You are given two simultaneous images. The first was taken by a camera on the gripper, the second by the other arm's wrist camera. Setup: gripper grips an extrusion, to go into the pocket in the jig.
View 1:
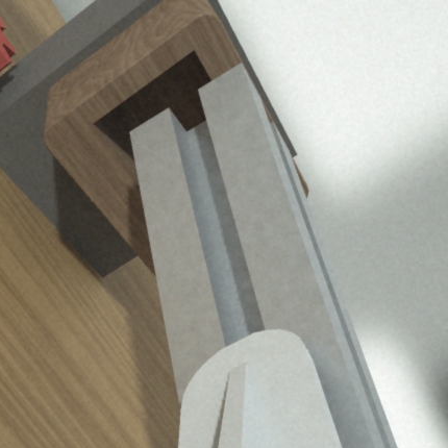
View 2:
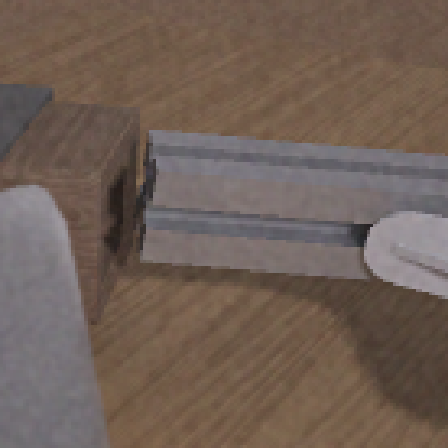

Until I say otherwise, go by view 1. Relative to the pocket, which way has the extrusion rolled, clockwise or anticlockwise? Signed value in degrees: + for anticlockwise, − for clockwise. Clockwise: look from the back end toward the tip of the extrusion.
0
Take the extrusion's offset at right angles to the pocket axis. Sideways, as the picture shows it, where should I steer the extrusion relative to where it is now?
Further left
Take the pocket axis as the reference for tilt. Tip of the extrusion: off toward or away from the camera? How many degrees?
Toward, 17°
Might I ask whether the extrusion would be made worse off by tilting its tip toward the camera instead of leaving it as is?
Yes
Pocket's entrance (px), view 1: (175, 138)
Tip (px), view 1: (212, 141)
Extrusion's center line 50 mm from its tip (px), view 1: (258, 303)
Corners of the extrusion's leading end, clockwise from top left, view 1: (129, 131), (241, 62), (289, 150), (190, 204)
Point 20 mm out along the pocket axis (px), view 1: (185, 172)
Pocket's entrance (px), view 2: (113, 219)
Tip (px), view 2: (144, 194)
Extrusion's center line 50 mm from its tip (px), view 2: (301, 208)
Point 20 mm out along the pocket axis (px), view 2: (175, 226)
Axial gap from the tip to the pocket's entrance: 9 mm
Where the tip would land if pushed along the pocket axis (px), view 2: (115, 192)
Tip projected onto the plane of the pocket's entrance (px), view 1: (207, 127)
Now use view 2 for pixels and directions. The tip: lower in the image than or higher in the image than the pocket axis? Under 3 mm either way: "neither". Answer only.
Higher
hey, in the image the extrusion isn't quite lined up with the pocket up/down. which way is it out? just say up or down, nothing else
up
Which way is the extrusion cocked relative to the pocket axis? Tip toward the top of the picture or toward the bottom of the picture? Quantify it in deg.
Down, 1°
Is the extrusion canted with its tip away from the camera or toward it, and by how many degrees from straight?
Tip toward the camera, 17°
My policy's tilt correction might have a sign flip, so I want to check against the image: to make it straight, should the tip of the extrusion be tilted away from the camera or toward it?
The tip should be tilted away from the camera.
